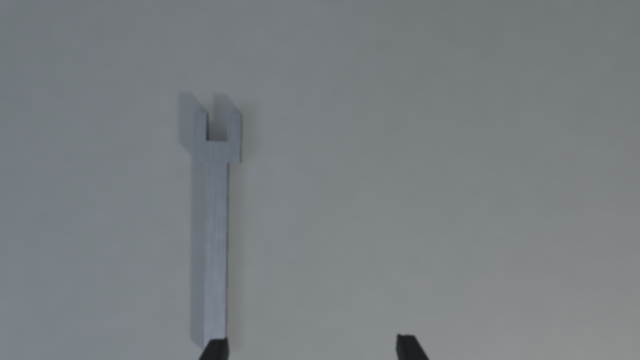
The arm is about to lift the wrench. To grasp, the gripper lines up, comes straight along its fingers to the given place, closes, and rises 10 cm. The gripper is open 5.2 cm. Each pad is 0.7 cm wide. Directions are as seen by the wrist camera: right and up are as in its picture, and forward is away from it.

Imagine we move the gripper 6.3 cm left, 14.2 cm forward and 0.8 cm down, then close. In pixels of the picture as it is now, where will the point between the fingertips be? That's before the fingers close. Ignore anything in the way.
(217, 273)

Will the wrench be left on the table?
No.

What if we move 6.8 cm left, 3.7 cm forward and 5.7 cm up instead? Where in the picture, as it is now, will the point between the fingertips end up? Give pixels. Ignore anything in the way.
(141, 163)

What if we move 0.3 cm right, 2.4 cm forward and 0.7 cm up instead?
(321, 300)

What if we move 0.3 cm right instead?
(322, 343)

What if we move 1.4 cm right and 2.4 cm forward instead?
(352, 318)

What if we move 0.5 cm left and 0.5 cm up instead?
(296, 327)
